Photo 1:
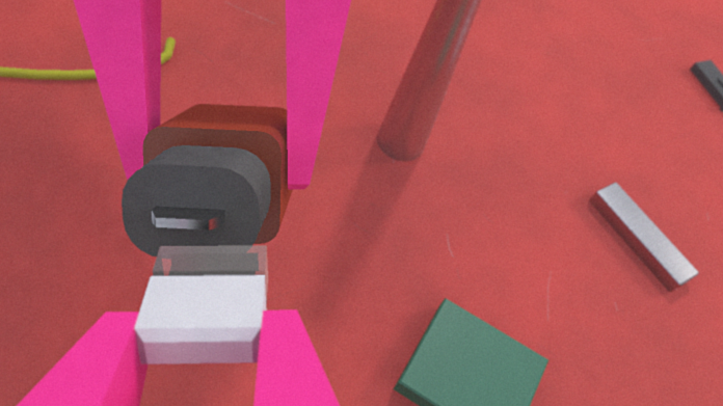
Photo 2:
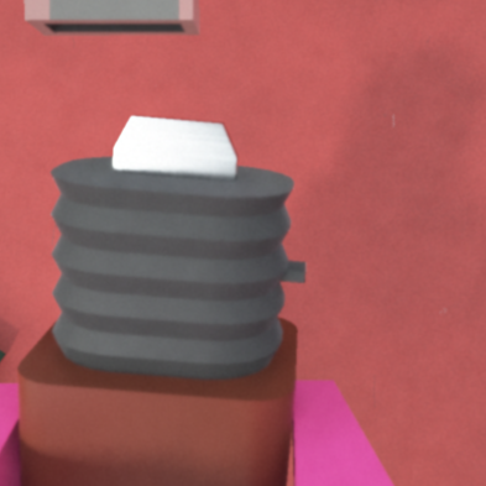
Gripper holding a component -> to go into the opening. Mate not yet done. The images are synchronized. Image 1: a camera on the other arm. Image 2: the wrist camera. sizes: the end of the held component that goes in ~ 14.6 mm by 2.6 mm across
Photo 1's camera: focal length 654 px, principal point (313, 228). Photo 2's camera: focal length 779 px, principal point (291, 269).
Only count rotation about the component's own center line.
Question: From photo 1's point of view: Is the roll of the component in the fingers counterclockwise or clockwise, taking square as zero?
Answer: clockwise
